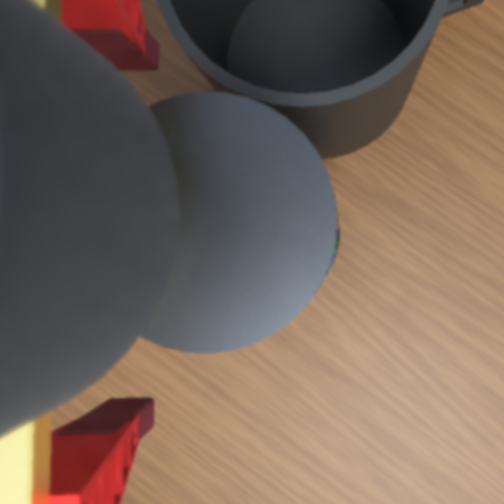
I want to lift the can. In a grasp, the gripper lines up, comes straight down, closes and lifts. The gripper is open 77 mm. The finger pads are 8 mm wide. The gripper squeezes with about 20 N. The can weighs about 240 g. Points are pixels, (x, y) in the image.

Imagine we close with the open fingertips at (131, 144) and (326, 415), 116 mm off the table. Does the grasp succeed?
Yes
